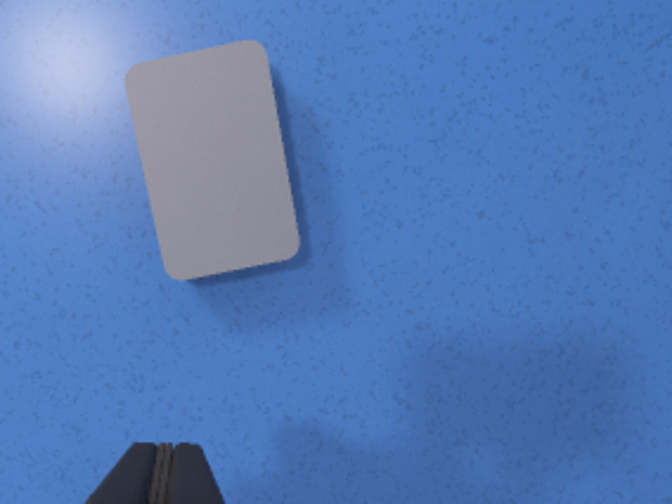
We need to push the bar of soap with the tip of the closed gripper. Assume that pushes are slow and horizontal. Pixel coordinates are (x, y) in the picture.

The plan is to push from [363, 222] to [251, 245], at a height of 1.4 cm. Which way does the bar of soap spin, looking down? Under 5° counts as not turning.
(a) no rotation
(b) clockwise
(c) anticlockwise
b
